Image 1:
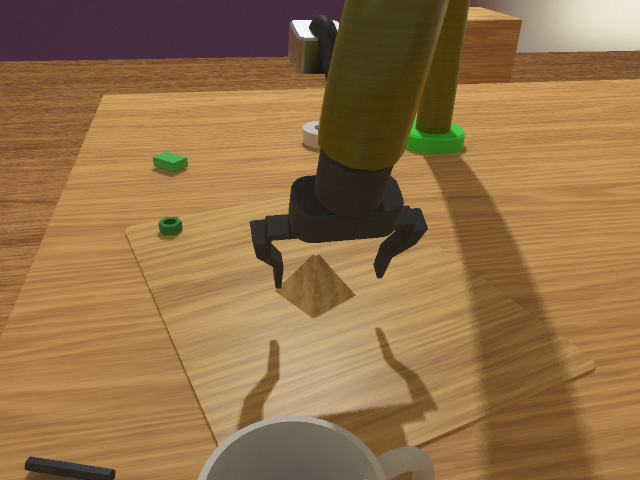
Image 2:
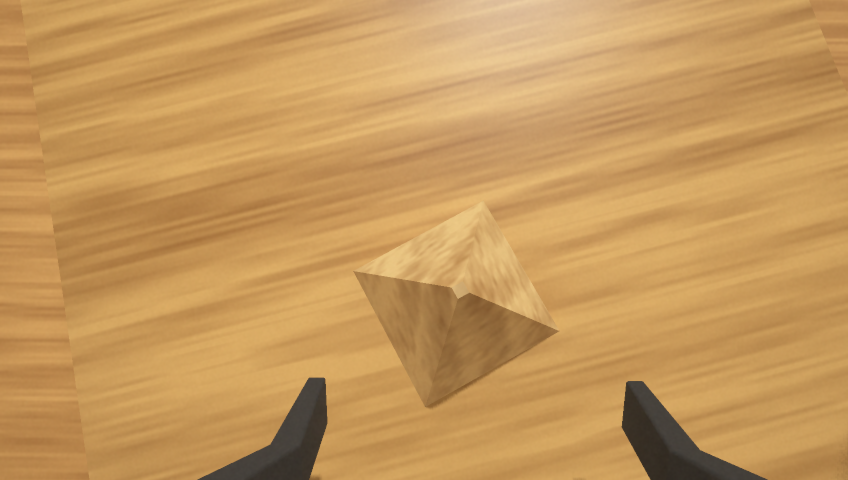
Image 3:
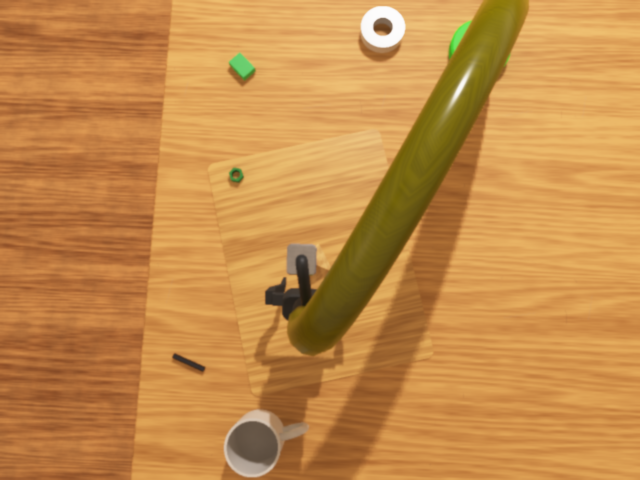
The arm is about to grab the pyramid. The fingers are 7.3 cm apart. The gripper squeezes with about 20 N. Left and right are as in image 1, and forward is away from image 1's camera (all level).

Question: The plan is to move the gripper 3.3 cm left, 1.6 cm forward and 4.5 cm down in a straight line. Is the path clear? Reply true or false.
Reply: false
